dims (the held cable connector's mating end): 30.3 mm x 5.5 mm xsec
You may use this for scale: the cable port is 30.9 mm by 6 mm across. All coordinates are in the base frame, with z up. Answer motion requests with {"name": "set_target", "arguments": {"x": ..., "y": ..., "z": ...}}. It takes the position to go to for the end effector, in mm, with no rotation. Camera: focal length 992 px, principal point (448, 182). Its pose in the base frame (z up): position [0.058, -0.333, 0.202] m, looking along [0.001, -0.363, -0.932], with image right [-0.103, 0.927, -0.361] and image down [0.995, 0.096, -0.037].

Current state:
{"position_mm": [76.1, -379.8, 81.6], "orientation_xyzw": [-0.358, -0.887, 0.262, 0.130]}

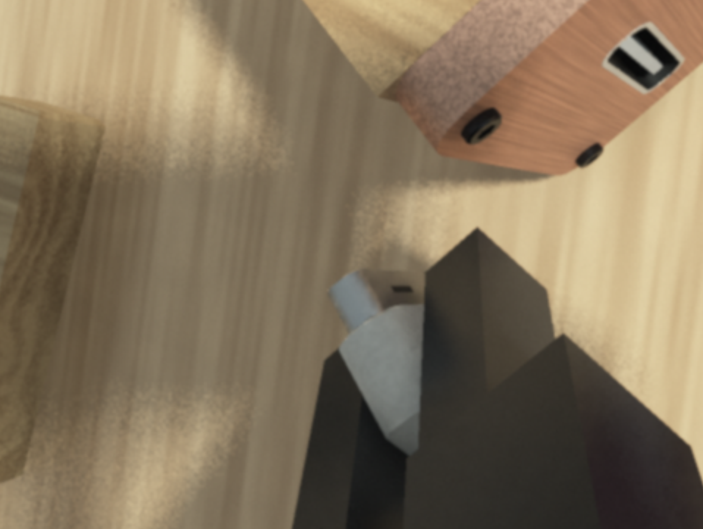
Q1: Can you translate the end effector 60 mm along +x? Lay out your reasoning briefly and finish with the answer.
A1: Now at [76.1, -379.8, 81.6]
Move by [60.0, 0.0, 0.0]
x: 76.1 + 60.0 = 136.1
y: -379.8 + 0.0 = -379.8
z: 81.6 + 0.0 = 81.6
=> {"name": "set_target", "arguments": {"x": 136.1, "y": -379.8, "z": 81.6}}
